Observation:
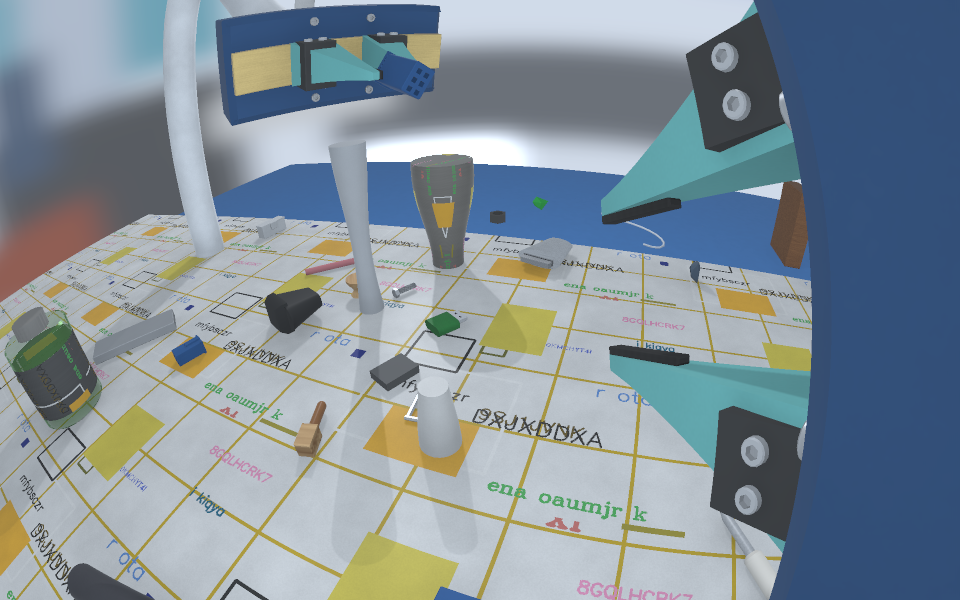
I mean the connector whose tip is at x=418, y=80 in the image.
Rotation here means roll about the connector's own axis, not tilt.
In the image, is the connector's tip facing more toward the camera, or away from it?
toward
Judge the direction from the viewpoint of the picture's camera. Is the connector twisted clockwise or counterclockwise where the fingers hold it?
clockwise
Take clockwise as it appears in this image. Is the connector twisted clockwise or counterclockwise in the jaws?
clockwise
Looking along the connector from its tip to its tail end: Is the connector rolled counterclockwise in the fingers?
no
